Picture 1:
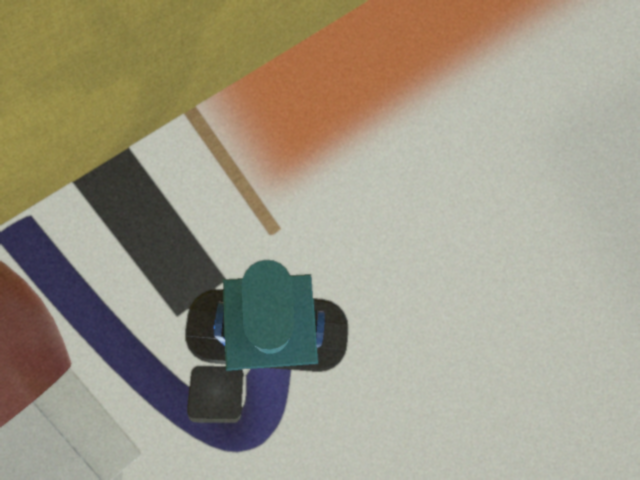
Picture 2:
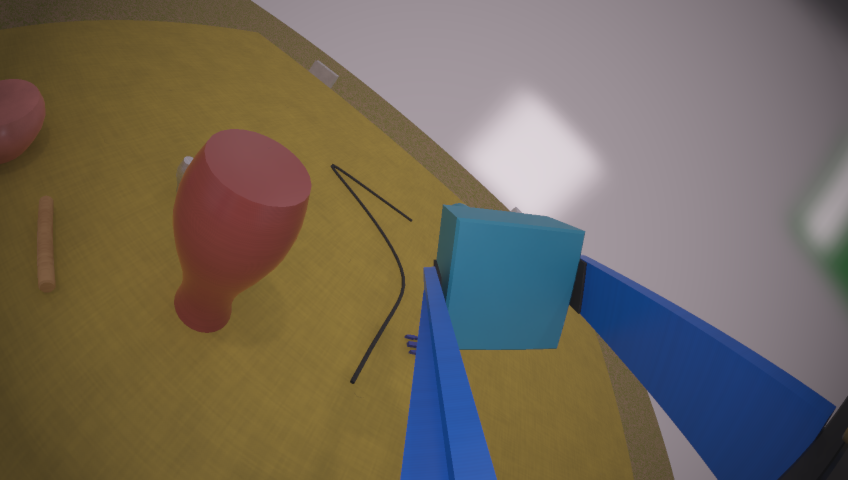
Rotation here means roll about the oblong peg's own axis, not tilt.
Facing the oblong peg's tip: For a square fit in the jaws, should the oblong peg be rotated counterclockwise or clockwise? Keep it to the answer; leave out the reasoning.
clockwise

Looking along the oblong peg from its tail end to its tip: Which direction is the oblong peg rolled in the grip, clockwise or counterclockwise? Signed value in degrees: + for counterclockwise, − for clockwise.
-9

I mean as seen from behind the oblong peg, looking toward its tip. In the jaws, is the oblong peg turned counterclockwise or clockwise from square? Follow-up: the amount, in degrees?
clockwise, 9 degrees

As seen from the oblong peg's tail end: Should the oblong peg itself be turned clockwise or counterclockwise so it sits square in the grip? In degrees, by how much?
counterclockwise, 9 degrees

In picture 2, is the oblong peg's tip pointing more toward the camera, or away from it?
away
